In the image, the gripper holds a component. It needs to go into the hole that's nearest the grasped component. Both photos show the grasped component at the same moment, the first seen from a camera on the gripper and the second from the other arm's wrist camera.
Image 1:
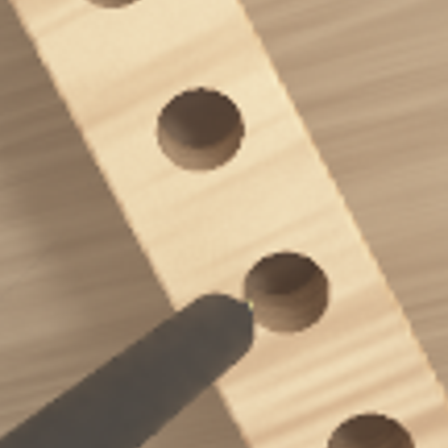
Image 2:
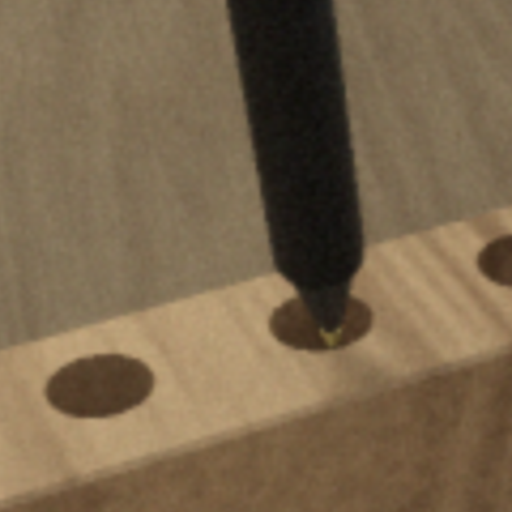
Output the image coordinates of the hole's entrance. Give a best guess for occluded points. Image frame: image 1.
[285, 292]

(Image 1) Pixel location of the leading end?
[249, 304]

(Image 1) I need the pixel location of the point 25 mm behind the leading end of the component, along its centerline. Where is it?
[195, 347]

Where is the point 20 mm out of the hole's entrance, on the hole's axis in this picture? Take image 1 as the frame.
[294, 329]

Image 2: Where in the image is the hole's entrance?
[321, 320]

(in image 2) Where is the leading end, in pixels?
[333, 343]

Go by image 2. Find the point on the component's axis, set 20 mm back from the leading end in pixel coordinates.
[313, 219]

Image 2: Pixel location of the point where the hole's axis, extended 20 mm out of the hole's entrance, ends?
[307, 160]

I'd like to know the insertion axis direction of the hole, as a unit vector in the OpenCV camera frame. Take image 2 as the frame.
[0.02, 0.80, 0.61]

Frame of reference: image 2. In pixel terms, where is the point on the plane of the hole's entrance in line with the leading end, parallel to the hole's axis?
[333, 345]

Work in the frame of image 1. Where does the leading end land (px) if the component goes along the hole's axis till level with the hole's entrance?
[248, 304]

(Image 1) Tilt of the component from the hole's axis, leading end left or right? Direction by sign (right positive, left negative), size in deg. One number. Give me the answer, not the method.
+17

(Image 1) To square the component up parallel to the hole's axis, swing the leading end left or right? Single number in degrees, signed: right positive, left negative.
-17

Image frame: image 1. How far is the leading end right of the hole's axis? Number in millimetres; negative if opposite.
-4.7

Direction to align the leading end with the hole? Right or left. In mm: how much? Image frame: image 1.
4.7 mm right

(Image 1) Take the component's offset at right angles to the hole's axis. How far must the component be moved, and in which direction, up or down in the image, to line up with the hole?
1.9 mm up
